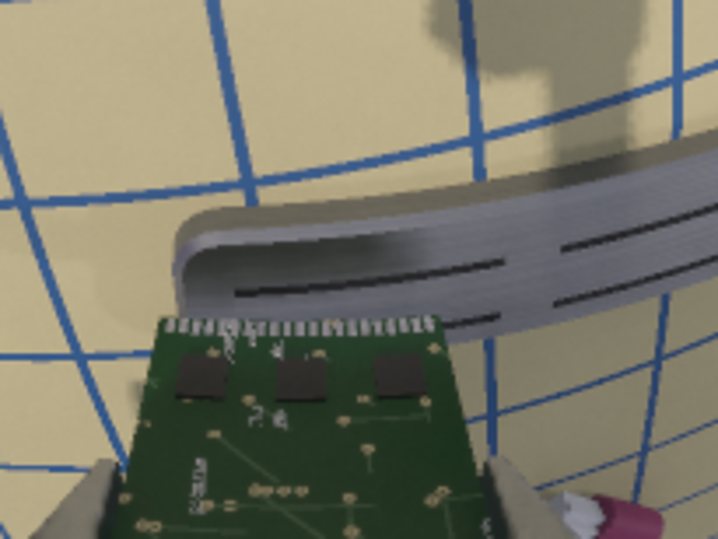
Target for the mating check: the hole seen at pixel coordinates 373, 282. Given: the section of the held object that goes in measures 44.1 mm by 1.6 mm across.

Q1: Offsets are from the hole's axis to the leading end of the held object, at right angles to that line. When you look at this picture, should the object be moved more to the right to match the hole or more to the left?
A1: right

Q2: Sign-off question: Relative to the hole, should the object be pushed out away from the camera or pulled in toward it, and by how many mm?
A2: In toward the camera, 3 mm

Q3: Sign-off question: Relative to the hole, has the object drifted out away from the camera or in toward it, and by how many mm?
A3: Out away from the camera, 3 mm

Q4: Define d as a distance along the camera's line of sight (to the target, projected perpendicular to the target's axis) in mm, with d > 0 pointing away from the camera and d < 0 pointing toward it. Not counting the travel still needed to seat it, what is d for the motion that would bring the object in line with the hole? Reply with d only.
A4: -3

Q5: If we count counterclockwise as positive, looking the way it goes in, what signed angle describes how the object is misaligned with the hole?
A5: -2°

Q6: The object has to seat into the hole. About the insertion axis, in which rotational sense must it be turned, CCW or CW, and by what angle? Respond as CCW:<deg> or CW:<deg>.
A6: CCW:2

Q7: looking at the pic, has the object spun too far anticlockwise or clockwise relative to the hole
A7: clockwise

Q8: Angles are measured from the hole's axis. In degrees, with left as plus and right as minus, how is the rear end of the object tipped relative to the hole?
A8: +5°

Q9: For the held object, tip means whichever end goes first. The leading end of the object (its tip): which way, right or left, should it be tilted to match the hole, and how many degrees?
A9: Left, 5°

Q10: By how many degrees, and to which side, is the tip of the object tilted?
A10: 5° to the right
